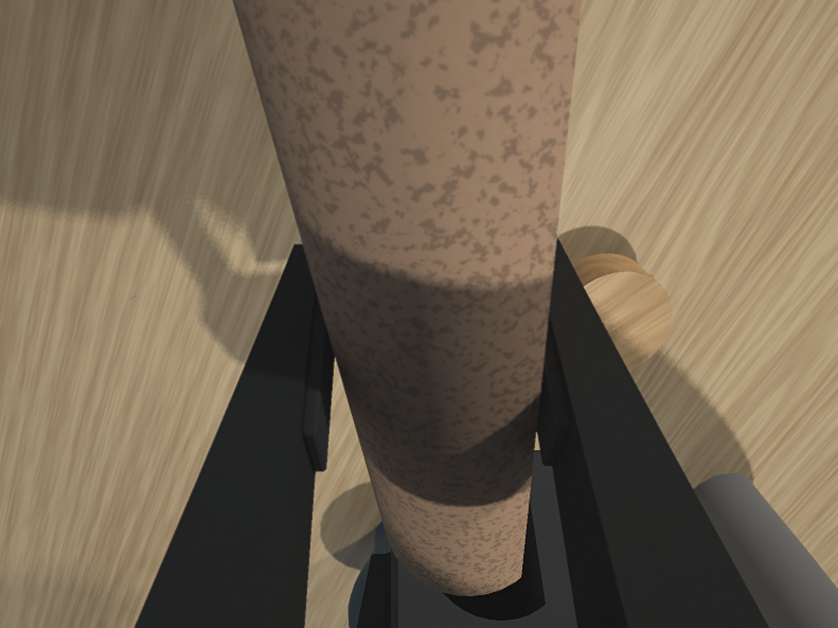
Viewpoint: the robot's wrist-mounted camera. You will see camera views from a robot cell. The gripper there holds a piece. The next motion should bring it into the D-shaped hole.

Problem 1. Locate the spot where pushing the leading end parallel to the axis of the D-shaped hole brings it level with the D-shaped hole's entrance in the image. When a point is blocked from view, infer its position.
(459, 550)
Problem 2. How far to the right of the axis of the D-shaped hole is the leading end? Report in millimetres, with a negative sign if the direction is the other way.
-7
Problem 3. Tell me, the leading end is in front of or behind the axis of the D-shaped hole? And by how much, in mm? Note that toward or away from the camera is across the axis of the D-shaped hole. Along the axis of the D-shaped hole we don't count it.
In front, 4 mm
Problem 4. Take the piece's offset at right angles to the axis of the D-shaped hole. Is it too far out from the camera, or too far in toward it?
Too far in toward the camera, 4 mm.
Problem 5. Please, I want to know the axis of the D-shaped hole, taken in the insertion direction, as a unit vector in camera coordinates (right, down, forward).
[0.00, 0.64, 0.77]
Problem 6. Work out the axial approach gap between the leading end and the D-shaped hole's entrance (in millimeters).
21 mm
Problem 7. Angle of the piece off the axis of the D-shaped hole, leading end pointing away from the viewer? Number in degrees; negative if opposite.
-2
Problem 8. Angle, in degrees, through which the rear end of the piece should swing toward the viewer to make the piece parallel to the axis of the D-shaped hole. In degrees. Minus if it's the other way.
2
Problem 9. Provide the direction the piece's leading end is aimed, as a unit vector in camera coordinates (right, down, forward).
[0.09, 0.69, 0.72]
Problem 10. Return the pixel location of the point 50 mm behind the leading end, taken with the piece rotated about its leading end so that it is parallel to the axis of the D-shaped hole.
(489, 355)
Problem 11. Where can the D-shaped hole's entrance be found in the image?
(495, 542)
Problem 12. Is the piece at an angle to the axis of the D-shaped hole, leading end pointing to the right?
Yes
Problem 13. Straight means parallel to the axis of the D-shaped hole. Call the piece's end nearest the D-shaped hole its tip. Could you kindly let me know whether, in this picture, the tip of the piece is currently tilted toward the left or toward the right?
The tip is tilted toward the right.
